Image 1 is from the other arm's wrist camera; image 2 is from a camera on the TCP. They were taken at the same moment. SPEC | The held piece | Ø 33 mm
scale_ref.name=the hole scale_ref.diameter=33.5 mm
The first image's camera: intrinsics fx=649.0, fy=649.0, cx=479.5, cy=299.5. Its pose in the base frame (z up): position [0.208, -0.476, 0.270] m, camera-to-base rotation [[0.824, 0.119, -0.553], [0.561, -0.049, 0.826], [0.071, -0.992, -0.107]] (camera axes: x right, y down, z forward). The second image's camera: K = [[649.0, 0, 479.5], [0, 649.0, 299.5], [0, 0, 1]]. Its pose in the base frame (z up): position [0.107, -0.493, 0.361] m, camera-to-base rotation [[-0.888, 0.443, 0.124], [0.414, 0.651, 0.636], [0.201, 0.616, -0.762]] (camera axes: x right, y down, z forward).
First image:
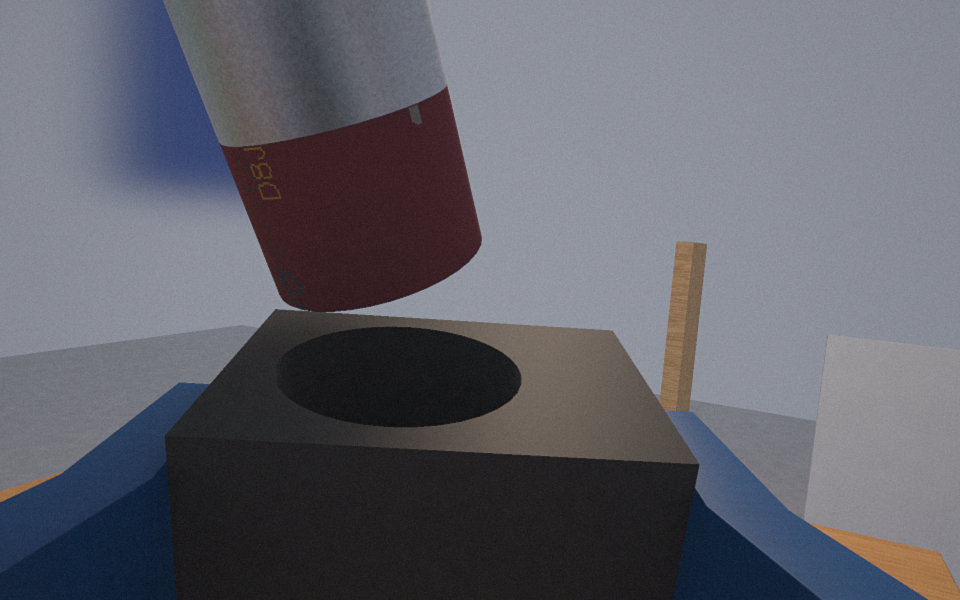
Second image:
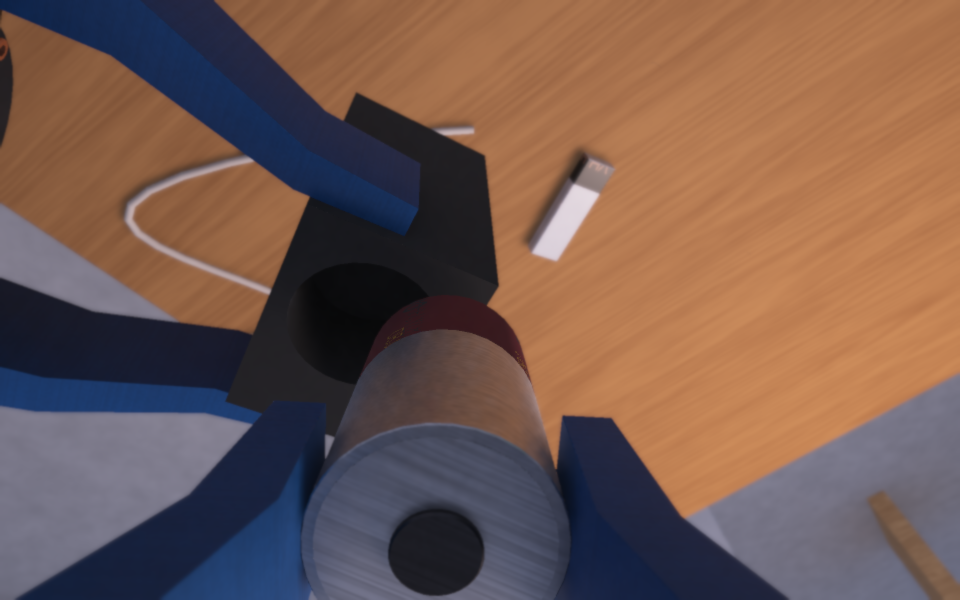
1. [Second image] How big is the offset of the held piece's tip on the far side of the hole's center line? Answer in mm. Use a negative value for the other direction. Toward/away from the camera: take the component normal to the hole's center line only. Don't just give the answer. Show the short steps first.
The second image: tip at [447, 370], hole at [363, 328]
The first image: tip at [381, 261], hole at [400, 368]
Let g be the gap along the axis, d the offset away from the second image's camera, and s the offset to the right in the second image
s ≈ 18.7 mm
In the second image it looks 5.5 mm out along the axis: 0.6 g + 0.8 d - 0.09 s = 5.5
In the first image it looks 16.8 mm out along the axis: 0.92 g + 0.11 d + 0.39 s = 16.8
Solving: g = 10.2 mm, d = 1.3 mm
Answer: 1.3

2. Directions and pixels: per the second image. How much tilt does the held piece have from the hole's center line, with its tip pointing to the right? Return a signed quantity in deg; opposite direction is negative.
3

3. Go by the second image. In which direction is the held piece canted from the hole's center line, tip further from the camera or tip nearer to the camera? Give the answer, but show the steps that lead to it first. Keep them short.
If it were straight, the held piece would be seen about 40° from end-on
It's seen about 21° from end-on
Its tail end leans 40 - 21 = 19° nearer to the camera, so its tip points further from the camera
Answer: Further

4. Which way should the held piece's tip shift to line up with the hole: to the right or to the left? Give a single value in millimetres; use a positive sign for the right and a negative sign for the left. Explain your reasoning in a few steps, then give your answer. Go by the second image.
Tip at [447, 370], hole at [363, 328]
Gap along the axis ≈ 10.3 mm
Pushed straight in, it lands at [447, 340]
Its miss has a component of 84.5 px to the right
Scale that way ≈ 4.51 px/mm
Offset = 84.5 / 4.51 = 18.7 mm
Answer: -18.7
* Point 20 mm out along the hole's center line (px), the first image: [407, 225]
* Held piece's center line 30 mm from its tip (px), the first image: [322, 68]
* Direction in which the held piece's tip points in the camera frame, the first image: [0.21, 0.87, 0.44]
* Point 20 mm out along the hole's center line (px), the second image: [352, 388]
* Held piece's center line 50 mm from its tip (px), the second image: [439, 499]
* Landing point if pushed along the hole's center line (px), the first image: [379, 322]

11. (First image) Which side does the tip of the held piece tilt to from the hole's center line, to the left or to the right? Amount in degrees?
Right, 17°

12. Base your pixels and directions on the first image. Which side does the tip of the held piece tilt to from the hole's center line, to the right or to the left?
Right

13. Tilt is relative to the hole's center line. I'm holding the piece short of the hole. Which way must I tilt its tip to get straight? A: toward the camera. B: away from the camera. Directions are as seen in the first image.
A

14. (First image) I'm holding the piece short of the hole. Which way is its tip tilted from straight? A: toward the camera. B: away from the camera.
B
